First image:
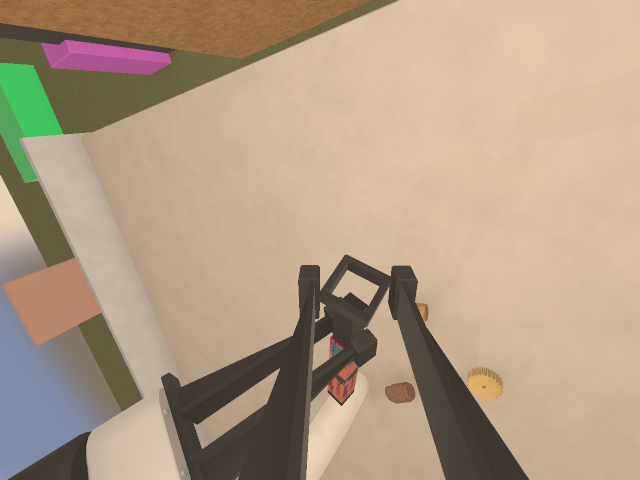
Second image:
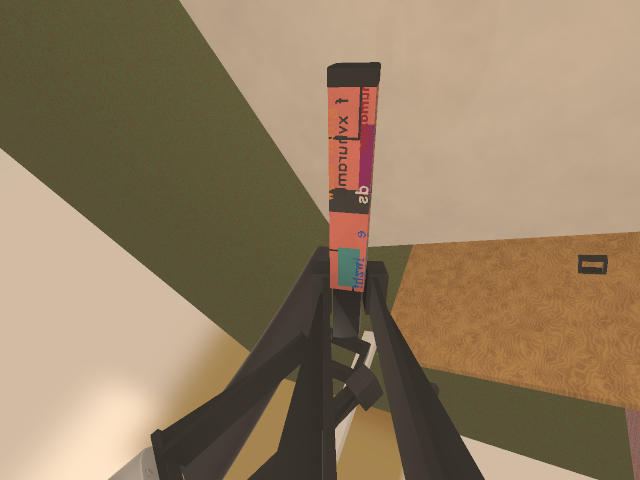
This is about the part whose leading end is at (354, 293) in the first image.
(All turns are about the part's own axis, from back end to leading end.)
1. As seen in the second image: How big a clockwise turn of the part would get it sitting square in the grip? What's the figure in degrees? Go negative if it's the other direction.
31
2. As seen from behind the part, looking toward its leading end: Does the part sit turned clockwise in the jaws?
Yes
